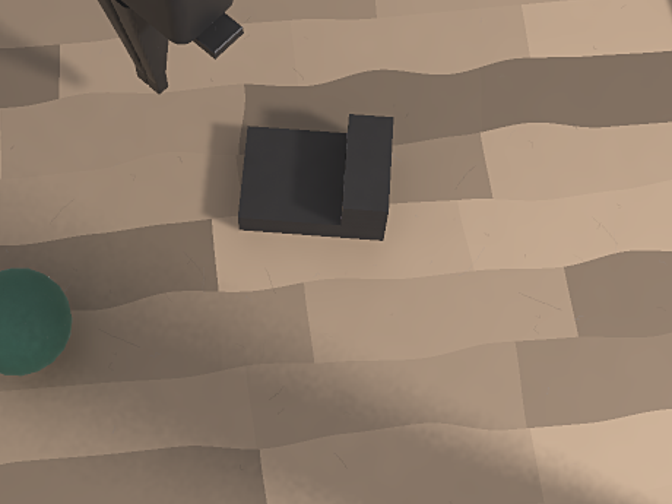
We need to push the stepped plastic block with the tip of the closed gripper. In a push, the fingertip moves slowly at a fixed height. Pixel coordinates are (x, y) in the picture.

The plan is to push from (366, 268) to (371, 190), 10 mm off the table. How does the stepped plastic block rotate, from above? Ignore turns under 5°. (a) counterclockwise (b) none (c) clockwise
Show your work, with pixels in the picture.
In the picture, it goes mostly up.
The center of mass is at (329, 179).
The push's line passes right of the center of mass.
Pushing up, right of the center of mass, turns it counterclockwise.
Answer: a
